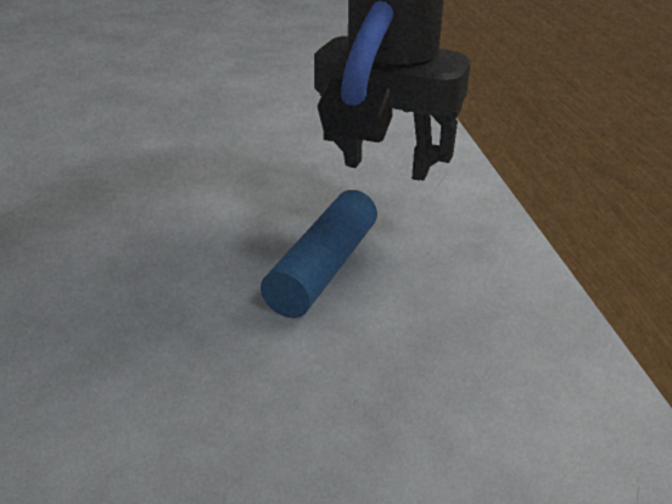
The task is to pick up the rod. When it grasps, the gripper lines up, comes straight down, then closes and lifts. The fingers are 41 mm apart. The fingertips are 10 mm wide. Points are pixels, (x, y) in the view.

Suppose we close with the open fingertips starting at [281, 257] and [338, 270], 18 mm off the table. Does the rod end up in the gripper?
Yes.
